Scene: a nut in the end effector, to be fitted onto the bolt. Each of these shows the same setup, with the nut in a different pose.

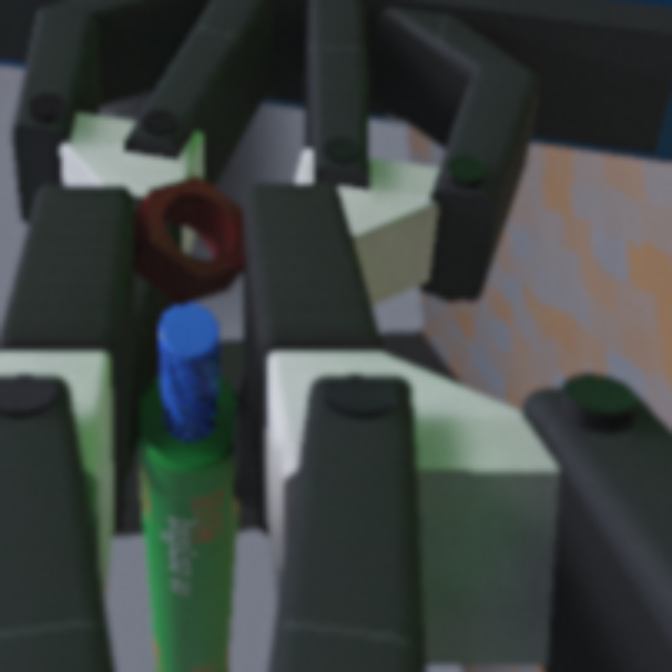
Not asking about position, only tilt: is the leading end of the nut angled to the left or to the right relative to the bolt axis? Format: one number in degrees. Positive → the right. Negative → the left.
-22
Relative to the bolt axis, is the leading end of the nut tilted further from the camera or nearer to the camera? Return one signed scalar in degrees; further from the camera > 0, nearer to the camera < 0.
-5
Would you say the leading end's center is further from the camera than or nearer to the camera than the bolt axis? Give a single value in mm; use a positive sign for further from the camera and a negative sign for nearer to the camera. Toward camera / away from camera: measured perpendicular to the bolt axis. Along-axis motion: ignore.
1.1
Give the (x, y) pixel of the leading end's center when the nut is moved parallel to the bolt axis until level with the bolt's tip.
[179, 319]
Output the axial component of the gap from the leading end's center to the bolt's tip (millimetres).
12.2

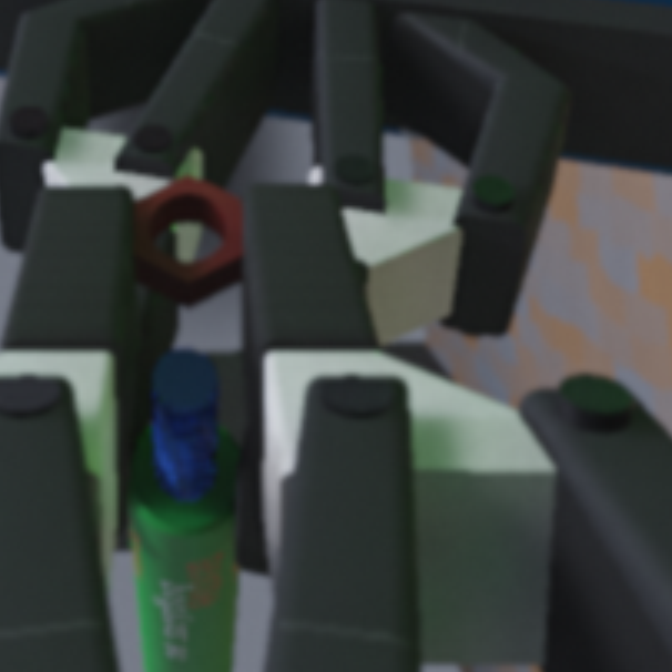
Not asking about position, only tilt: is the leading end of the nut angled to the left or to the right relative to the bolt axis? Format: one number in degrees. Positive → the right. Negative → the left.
0
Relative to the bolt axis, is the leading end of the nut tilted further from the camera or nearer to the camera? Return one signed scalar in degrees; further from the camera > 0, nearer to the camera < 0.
-1
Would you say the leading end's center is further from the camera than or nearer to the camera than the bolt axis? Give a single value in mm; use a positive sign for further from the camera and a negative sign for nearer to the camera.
11.6
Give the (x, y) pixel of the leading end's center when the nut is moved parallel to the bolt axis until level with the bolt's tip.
[188, 257]
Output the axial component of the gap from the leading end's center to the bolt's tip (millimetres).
0.2

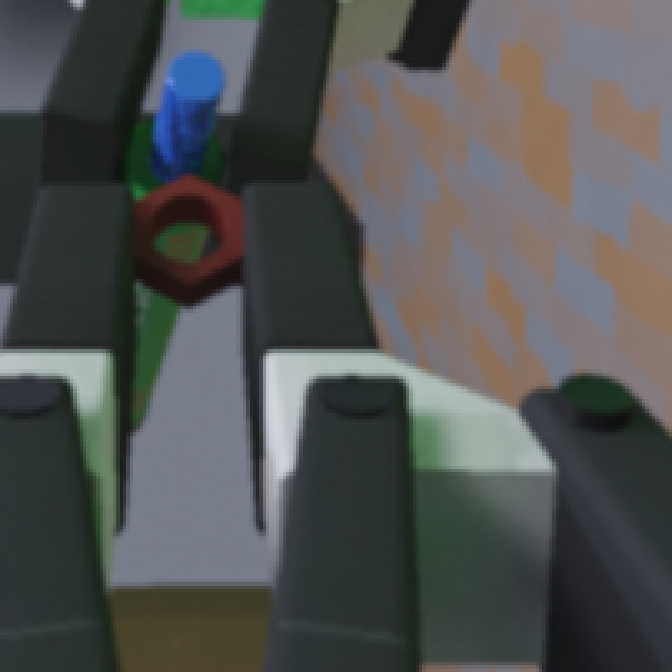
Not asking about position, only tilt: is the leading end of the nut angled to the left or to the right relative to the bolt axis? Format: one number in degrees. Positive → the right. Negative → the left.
9
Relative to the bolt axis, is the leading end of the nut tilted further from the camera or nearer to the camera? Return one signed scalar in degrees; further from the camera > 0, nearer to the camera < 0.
-7
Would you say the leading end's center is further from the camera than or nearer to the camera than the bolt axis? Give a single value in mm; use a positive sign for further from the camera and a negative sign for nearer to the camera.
-18.9
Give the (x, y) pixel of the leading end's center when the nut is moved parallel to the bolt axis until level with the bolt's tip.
[187, 260]
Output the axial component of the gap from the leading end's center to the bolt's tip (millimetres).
1.1

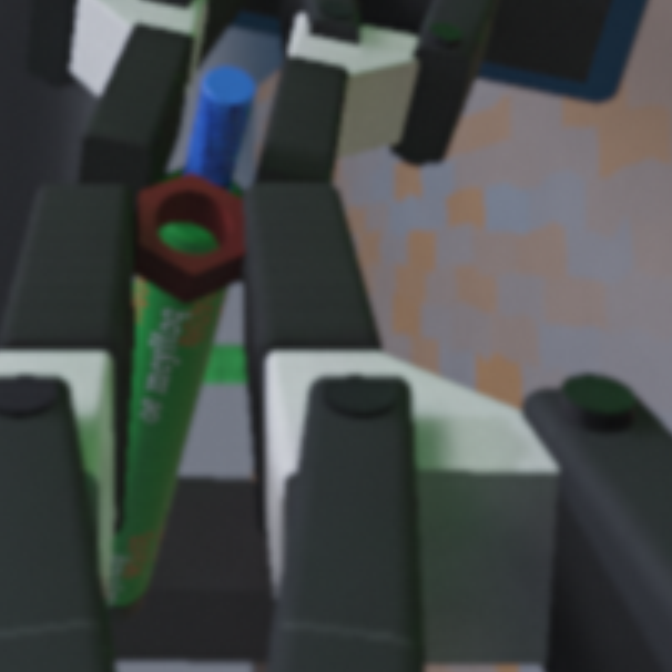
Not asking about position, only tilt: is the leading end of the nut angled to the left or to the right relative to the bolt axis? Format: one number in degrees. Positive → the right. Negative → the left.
0
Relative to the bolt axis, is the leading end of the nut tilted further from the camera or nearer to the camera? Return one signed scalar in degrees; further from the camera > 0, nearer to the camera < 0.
2
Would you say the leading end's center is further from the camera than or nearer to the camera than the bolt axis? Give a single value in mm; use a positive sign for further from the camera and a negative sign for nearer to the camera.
-28.3
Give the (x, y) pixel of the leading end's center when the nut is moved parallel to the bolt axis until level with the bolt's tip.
[175, 292]
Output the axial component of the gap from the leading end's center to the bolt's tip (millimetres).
5.9

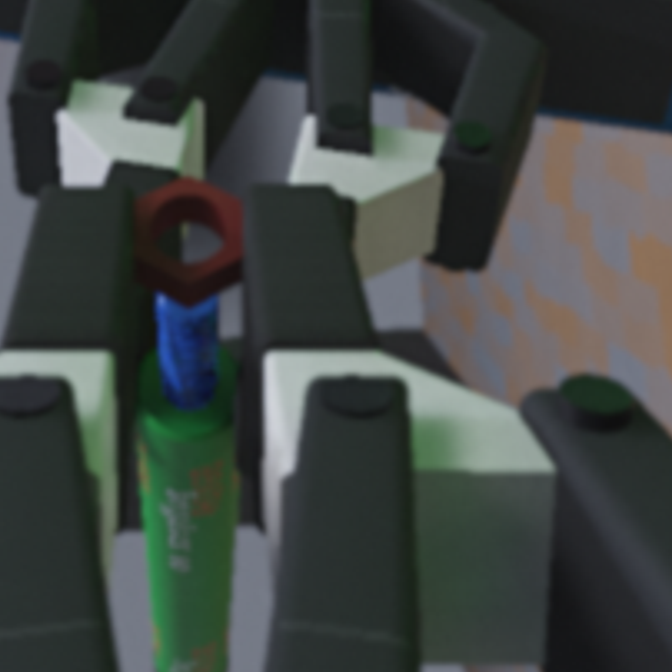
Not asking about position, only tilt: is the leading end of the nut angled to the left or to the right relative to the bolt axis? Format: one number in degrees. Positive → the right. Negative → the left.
0
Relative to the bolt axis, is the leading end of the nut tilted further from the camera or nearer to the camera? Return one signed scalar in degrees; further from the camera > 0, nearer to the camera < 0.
0
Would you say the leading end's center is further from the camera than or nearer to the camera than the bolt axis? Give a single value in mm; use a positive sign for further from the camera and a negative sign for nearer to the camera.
0.0
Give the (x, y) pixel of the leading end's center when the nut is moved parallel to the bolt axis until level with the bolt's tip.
[188, 291]
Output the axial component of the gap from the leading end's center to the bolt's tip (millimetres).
6.6

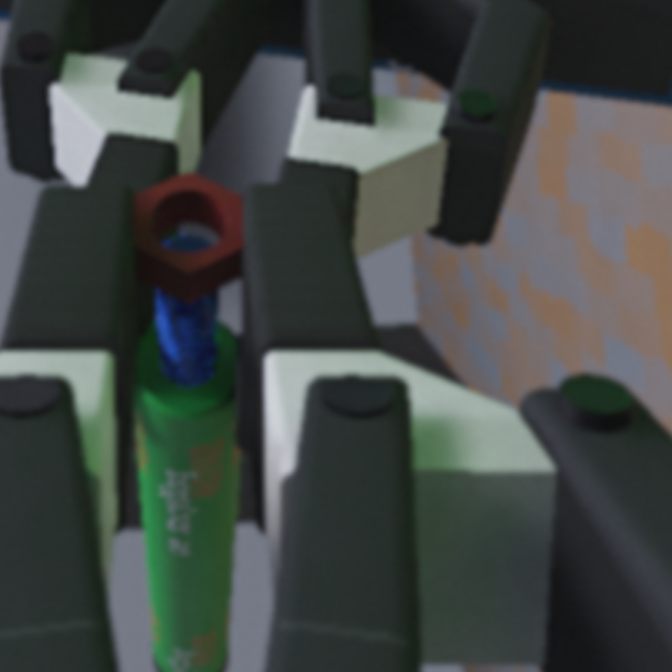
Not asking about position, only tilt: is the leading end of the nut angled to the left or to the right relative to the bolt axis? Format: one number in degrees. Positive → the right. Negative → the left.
-1
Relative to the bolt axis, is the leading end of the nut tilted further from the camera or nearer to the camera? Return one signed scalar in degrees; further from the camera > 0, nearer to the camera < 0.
-6
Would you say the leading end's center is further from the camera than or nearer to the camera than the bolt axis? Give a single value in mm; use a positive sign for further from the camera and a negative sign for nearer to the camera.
0.3
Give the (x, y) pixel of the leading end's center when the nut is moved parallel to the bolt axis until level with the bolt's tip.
[188, 258]
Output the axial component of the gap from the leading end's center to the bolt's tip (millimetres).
0.7

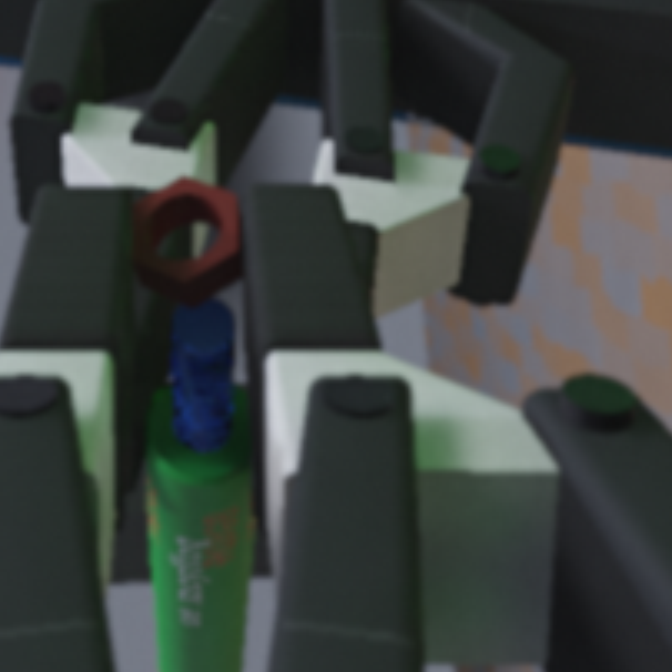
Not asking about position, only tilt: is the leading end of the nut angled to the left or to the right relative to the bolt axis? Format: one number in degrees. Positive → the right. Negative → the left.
9
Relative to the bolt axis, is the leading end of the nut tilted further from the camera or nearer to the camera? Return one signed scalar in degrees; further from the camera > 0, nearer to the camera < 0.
1
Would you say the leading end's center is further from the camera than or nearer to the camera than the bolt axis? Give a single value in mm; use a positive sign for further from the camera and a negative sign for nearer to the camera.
6.2
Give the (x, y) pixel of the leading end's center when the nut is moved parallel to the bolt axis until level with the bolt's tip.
[193, 261]
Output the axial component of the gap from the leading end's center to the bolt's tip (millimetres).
0.9

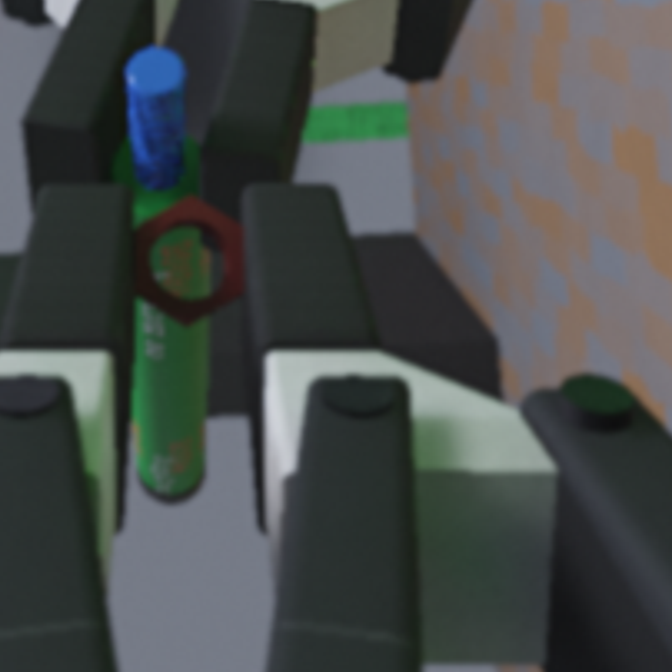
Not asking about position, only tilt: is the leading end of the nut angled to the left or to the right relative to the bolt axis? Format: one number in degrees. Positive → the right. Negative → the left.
-4
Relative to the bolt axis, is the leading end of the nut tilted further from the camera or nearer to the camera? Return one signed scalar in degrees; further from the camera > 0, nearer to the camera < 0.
19
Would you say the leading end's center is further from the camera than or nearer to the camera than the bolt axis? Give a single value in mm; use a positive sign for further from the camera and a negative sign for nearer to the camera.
-23.4
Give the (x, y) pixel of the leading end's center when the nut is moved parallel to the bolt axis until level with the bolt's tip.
[186, 279]
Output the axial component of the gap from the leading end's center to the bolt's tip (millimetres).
2.7
